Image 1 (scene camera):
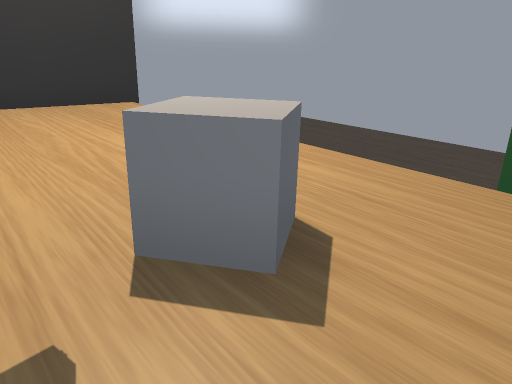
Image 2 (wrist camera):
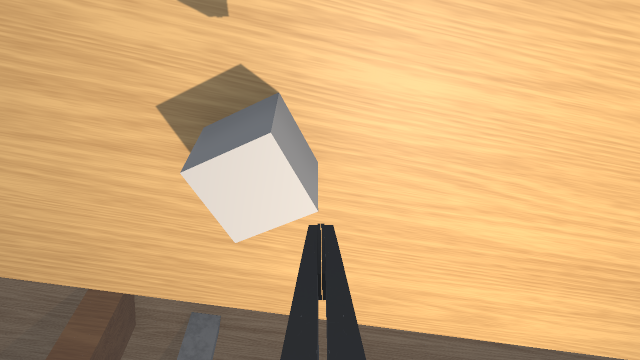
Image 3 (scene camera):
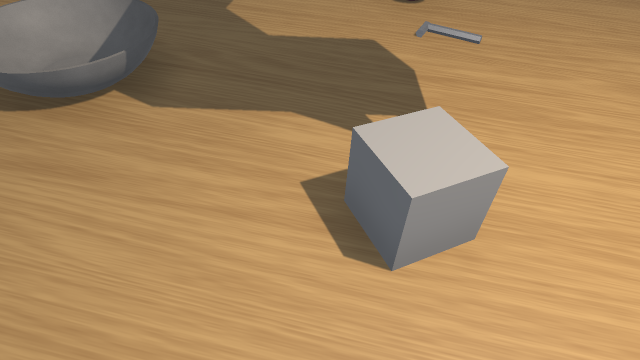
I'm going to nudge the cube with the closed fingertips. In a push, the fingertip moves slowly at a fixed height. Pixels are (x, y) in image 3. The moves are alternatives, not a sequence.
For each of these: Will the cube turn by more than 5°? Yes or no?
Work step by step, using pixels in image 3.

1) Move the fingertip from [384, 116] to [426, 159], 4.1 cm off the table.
Center of mass: [416, 185]
Looking along the push, its line passes 1.1 cm left of the center of mass.
Pushing on the left turns it clockwise.
Answer: Yes

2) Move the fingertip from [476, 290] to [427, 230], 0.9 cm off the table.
Center of mass: [416, 185]
Looking along the push, its line passes 0.1 cm right of the center of mass.
That leaves almost no lever to turn it.
Answer: No
